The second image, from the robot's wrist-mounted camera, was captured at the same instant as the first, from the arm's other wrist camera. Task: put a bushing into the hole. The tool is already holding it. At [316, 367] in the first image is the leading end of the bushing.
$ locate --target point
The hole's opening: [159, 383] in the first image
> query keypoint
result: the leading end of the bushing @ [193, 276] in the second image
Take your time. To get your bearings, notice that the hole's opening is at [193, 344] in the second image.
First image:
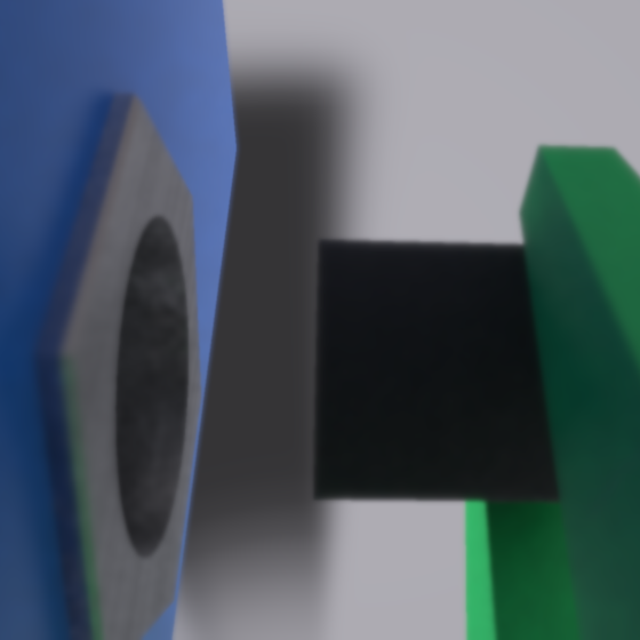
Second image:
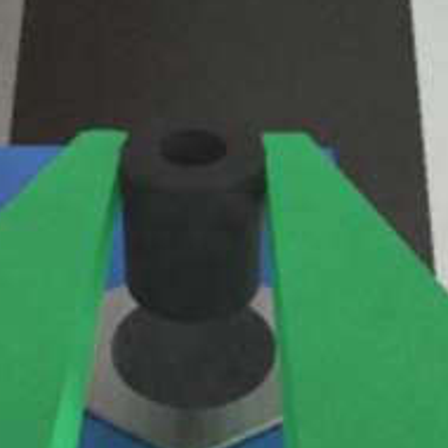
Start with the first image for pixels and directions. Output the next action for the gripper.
It's lined up and straight, so guide it straight in.
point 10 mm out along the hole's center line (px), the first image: [304, 385]
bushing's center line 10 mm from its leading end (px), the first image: [456, 370]
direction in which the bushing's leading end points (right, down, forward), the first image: [-1.00, -0.02, -0.04]
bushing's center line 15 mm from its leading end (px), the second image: [192, 182]
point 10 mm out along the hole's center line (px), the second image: [193, 288]
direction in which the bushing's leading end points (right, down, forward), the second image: [0.01, 0.89, 0.46]
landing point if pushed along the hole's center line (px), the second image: [193, 337]
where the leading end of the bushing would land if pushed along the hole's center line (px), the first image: [162, 365]
